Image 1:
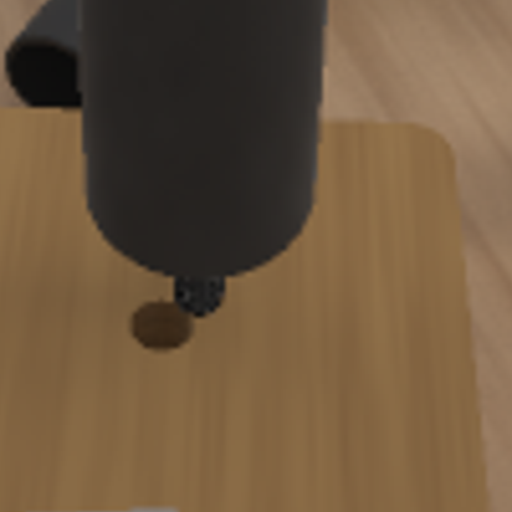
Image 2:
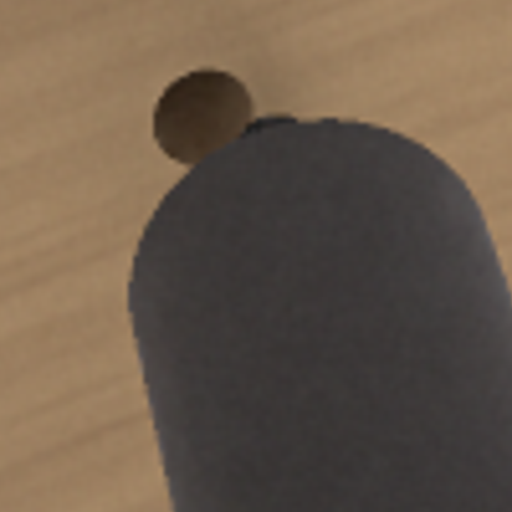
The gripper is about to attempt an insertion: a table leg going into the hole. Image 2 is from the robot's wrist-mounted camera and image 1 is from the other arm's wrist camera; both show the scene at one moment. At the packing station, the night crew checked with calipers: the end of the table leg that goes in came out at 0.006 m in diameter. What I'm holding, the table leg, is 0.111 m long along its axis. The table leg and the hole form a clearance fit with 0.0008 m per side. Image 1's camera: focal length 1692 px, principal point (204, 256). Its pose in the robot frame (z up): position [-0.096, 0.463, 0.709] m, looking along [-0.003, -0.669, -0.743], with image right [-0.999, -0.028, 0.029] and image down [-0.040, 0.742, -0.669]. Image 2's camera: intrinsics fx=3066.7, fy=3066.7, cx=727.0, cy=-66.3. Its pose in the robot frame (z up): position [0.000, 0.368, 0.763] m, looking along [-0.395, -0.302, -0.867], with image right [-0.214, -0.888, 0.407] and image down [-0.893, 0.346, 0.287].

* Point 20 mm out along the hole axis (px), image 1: (163, 205)
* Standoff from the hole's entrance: 0.6 mm
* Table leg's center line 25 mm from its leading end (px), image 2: (317, 298)
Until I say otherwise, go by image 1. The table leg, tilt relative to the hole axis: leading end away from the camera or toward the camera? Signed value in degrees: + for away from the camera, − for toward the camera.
+9.8
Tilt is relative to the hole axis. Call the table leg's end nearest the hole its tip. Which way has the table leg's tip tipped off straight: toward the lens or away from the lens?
Away from the lens, by 9.8°.
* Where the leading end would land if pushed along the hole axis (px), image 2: (272, 146)
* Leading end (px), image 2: (275, 149)
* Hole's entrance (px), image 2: (203, 118)
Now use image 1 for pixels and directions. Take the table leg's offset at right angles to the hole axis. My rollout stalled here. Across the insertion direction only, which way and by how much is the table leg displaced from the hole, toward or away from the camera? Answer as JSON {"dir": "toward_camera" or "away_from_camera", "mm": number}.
{"dir": "away_from_camera", "mm": 4.1}
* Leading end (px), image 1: (198, 296)
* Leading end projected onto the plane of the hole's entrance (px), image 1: (198, 299)
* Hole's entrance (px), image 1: (161, 325)
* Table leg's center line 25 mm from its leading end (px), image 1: (200, 172)
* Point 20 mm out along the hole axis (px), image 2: (281, 219)
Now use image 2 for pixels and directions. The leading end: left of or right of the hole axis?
Right
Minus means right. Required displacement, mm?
5.0 mm
